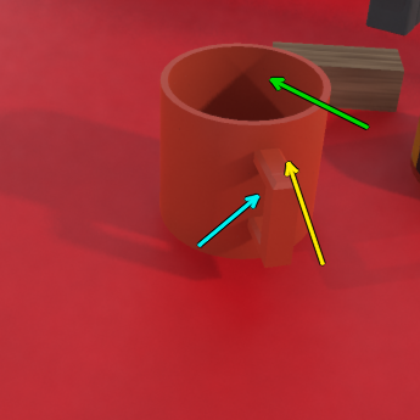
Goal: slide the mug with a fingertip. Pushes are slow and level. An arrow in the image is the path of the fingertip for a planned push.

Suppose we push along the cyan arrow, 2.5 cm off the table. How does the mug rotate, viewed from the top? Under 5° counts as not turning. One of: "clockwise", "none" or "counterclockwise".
counterclockwise
